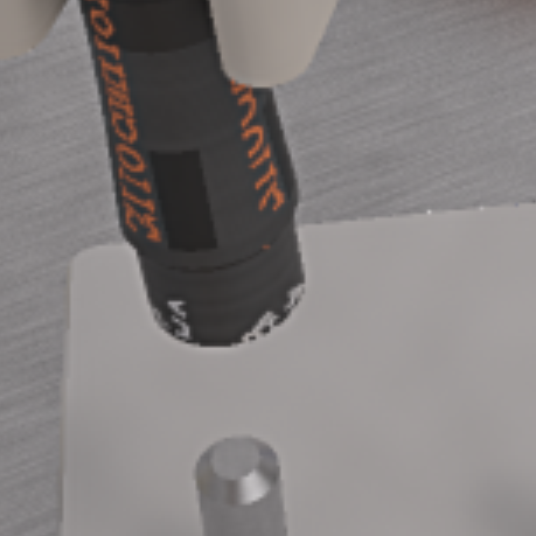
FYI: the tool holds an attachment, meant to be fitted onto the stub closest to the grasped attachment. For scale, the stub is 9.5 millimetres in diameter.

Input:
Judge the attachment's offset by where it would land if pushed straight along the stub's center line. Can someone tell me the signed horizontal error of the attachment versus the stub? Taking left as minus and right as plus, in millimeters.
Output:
+1.4 mm

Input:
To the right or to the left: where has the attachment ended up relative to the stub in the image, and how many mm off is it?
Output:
To the right, 1.4 mm

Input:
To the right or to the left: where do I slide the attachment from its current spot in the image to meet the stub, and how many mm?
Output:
To the left, 1.4 mm

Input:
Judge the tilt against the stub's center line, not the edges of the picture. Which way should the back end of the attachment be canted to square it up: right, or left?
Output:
It should be canted right.
